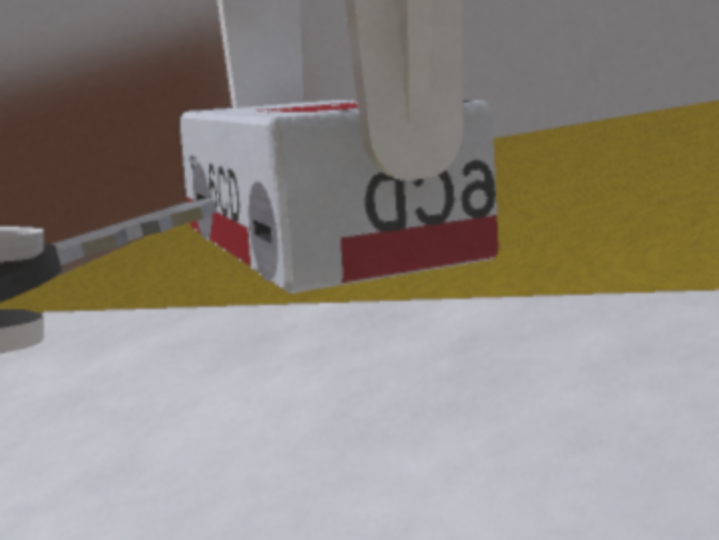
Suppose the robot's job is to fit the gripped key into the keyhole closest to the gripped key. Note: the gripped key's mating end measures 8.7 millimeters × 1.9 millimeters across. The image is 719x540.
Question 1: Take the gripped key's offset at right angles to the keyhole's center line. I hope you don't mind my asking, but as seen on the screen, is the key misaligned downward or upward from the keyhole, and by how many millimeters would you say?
Upward, 4.8 mm

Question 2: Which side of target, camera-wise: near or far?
Far.

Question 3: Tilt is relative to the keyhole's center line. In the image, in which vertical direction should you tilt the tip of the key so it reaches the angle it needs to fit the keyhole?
Down

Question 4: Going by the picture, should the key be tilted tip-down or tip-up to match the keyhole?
tip-down

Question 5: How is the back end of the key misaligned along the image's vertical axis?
Tilted down

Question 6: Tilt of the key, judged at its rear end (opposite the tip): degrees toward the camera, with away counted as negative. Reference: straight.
6.4°

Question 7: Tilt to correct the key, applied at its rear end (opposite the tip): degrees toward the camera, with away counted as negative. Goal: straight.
-6.4°
